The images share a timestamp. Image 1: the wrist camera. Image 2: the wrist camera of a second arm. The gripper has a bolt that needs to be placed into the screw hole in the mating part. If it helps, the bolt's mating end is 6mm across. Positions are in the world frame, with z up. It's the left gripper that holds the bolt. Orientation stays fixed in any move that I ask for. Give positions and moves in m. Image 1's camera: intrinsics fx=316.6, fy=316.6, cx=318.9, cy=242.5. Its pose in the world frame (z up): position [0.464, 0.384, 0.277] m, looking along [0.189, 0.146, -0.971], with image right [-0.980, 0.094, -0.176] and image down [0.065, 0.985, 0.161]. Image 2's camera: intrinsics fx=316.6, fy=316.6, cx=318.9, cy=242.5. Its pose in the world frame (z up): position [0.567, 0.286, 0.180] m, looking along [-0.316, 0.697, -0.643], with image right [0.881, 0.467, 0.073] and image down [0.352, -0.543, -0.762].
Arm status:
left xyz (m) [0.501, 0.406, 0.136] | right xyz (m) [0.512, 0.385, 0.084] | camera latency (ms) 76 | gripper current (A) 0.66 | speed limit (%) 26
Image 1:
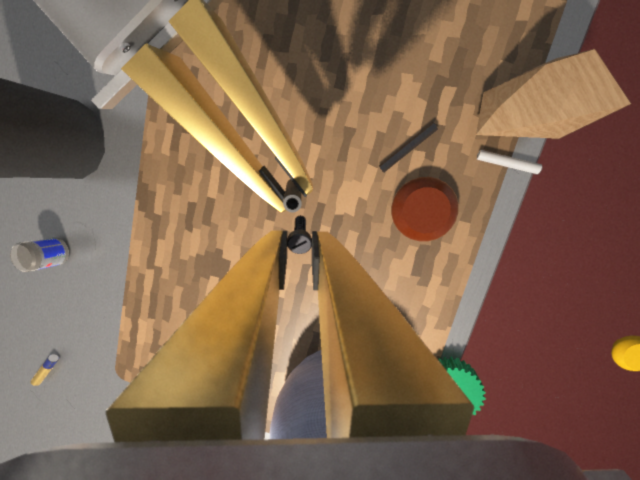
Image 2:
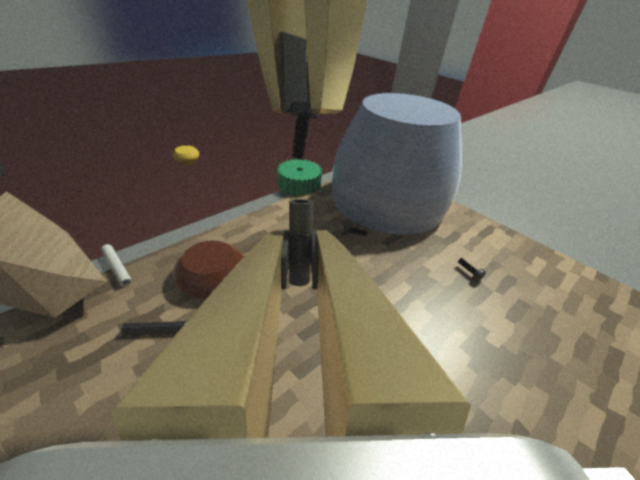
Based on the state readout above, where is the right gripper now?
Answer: [0.512, 0.385, 0.084]

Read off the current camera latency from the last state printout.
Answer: 76 ms
